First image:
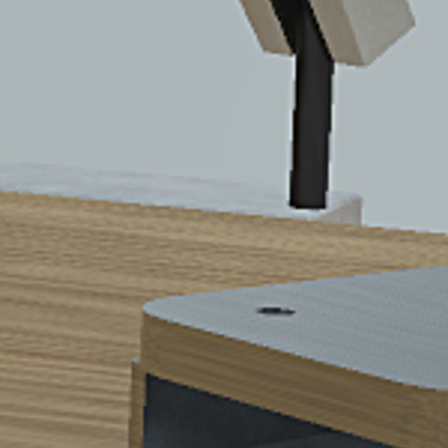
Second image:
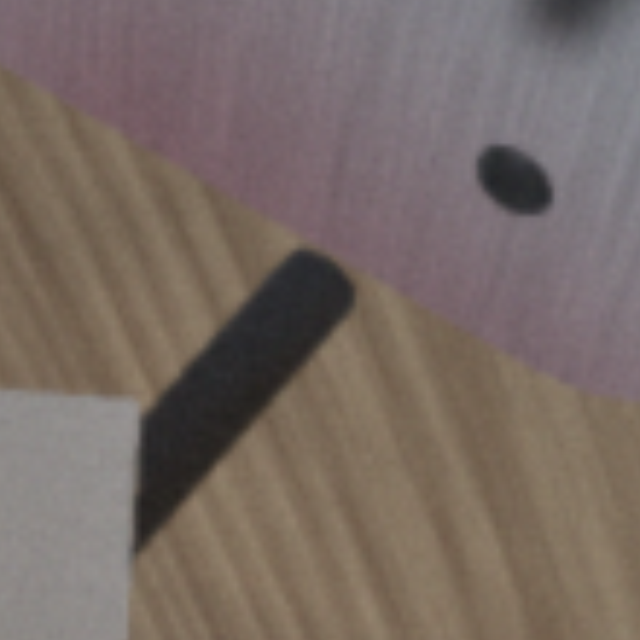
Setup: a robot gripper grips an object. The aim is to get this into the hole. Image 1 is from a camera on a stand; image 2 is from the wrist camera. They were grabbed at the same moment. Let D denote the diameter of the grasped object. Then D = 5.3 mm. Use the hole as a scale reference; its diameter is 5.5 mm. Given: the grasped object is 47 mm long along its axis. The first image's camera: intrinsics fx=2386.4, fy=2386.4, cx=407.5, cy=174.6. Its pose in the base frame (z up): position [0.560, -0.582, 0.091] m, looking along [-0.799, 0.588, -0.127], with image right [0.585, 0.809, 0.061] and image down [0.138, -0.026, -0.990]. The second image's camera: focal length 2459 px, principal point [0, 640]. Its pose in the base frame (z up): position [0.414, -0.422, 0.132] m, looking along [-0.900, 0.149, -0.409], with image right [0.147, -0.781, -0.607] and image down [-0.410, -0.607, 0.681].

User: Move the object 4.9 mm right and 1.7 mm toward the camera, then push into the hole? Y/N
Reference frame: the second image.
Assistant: Yes. It's already straight, so go ahead.
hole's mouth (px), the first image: [275, 311]
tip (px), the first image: [307, 207]
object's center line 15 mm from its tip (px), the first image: [313, 98]
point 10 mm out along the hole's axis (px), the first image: [279, 239]
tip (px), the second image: [319, 282]
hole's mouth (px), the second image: [514, 181]
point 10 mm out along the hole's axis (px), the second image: [428, 280]
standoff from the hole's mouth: 14.1 mm
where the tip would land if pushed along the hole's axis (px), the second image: [443, 143]
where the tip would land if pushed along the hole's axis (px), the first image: [302, 308]

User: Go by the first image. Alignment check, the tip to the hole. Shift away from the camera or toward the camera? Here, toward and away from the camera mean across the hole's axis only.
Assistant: toward

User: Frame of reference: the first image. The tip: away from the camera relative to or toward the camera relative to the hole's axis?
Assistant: away

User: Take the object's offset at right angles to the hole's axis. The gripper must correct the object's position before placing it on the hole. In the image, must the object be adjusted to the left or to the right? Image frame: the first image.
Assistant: To the left

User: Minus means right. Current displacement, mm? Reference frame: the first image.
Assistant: -3.7 mm
